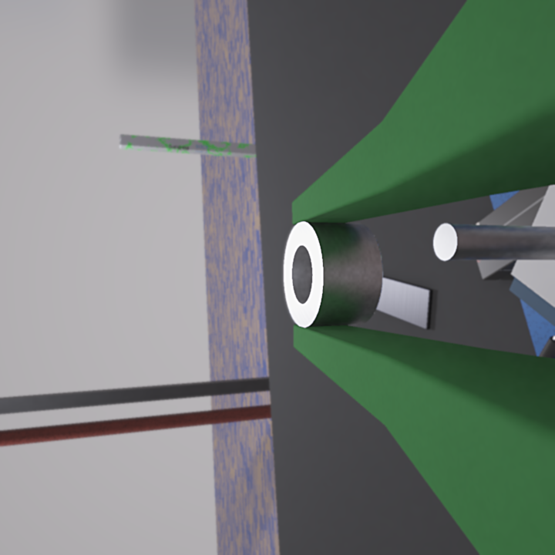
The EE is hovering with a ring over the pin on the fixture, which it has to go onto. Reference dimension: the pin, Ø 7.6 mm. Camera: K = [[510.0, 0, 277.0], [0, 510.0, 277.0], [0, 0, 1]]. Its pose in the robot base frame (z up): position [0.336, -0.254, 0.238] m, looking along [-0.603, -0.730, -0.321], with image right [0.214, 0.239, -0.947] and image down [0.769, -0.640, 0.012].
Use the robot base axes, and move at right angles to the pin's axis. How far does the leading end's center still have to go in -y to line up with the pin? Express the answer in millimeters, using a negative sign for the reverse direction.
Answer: -10.2
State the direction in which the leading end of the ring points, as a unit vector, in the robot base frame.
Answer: [0.00, 0.00, -1.00]
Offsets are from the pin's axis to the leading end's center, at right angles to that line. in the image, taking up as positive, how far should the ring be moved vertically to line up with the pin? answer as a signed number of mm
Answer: +6.8 mm
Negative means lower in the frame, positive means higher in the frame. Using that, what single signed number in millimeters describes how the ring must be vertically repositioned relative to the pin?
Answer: +6.8 mm
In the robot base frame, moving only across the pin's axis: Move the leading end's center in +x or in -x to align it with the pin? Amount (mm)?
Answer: 0.1 mm +x
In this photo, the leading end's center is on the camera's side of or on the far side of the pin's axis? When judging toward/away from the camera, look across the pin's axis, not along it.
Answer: far side
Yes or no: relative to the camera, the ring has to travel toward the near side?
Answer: Yes
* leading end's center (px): (357, 273)
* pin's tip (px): (445, 241)
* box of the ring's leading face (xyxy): [336, 223, 383, 324]
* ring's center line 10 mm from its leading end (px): (314, 274)
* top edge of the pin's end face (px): (445, 223)
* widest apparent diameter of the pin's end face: 36 px
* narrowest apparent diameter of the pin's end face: 23 px
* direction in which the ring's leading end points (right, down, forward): [0.95, -0.01, 0.32]
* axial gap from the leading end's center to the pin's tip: 16.3 mm
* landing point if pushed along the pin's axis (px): (422, 273)
